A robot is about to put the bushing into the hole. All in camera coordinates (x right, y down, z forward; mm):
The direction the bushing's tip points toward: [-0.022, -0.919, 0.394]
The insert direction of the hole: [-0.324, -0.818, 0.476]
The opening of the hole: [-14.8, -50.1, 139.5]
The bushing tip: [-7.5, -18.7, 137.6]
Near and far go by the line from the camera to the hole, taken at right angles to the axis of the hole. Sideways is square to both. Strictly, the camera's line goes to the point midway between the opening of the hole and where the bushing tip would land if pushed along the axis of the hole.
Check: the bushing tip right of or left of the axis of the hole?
Left

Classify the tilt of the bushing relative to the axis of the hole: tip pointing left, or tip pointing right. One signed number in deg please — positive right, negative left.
19

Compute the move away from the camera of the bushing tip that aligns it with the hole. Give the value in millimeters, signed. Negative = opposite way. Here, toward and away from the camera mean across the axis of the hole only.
-13.4

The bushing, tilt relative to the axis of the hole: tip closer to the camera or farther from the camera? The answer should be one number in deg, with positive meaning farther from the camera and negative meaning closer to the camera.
-3
